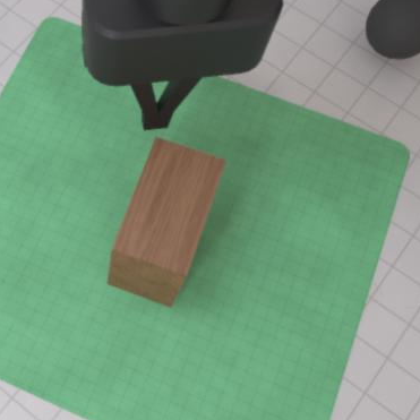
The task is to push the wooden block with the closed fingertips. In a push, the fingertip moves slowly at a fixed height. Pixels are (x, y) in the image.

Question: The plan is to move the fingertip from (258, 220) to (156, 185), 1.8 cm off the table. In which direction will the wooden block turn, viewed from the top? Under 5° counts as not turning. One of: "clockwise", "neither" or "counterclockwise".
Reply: counterclockwise

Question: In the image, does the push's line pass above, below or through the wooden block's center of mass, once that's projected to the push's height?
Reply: Above it

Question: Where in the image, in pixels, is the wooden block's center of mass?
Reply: (163, 224)
